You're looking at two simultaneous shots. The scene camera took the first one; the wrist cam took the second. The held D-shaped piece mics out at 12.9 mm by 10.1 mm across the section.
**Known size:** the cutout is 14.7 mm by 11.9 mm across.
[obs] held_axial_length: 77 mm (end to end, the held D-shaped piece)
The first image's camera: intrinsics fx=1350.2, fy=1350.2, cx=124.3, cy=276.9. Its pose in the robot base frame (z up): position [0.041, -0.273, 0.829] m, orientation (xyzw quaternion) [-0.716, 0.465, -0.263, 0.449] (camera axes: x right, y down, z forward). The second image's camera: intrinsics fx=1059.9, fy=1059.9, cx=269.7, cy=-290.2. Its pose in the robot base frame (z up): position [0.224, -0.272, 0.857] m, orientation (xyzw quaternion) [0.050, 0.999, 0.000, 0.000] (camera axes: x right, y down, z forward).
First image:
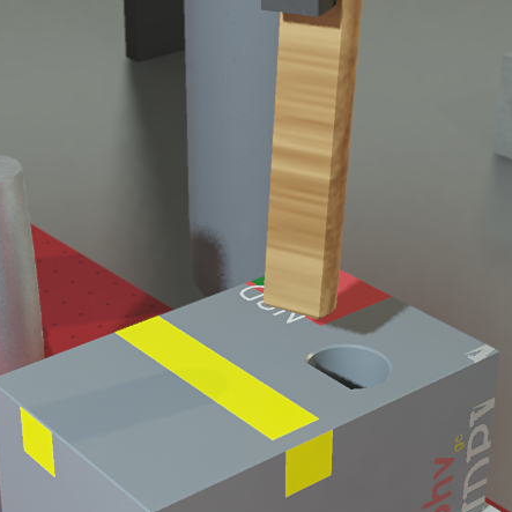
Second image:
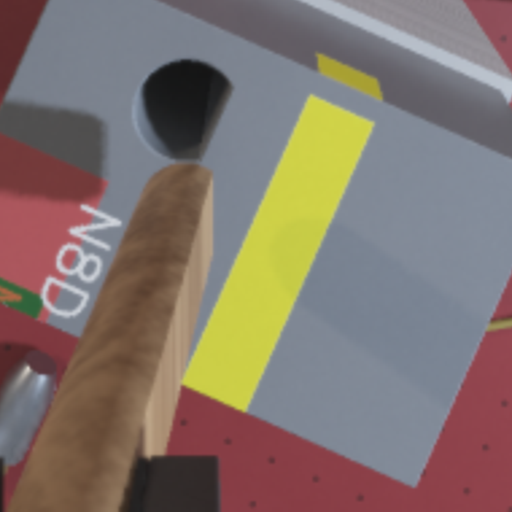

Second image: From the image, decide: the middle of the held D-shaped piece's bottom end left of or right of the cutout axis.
Right
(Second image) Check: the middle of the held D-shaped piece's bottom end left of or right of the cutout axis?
Right
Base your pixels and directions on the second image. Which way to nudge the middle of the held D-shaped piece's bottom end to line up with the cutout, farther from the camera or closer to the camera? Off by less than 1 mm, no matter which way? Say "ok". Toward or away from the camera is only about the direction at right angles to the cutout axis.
Closer
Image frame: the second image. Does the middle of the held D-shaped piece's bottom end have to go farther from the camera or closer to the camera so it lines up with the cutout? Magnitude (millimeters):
Closer, 8.9 mm
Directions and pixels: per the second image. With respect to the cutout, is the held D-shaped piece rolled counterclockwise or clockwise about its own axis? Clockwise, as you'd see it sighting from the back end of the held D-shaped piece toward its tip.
Counterclockwise
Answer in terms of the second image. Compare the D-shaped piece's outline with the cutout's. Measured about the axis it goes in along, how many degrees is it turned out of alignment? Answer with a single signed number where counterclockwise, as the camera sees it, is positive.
+24 degrees
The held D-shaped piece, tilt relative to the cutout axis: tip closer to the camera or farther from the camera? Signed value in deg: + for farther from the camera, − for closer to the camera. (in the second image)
1
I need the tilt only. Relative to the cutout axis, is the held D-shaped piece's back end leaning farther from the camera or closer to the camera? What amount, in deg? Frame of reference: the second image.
Closer, 1°
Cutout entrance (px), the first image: (347, 366)
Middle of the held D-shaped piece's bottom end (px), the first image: (299, 306)
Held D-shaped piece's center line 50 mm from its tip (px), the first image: (319, 29)
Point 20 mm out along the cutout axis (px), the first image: (351, 265)
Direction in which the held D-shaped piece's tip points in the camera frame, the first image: [-0.01, 0.91, 0.42]
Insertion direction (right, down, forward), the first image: [0.04, 0.89, 0.46]
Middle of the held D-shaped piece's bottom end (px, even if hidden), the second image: (186, 207)
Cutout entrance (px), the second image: (185, 111)
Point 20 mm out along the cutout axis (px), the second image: (173, 171)
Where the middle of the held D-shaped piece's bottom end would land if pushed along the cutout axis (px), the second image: (192, 174)
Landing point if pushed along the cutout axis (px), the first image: (298, 356)
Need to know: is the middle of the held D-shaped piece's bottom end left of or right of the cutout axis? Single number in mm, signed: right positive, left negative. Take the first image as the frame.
-8.8
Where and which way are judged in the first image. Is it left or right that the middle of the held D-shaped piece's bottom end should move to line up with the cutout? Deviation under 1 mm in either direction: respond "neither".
Right
